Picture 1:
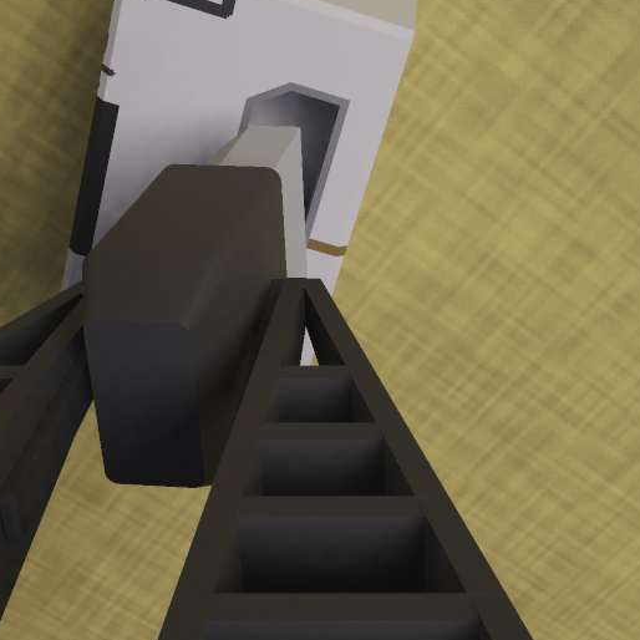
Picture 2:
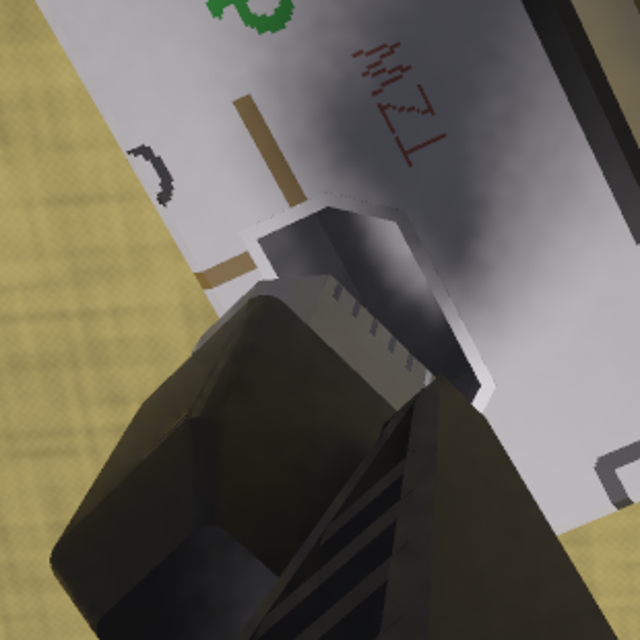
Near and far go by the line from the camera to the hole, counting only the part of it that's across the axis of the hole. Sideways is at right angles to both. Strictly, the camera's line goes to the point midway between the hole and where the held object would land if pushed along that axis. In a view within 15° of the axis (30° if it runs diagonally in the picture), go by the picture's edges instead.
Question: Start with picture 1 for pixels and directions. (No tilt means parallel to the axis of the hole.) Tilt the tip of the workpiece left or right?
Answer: Left
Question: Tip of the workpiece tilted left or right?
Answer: Right
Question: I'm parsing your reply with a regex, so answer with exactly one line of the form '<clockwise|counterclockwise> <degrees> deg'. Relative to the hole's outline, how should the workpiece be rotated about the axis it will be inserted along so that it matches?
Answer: clockwise 18 deg
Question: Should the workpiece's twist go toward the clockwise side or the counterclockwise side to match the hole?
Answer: clockwise
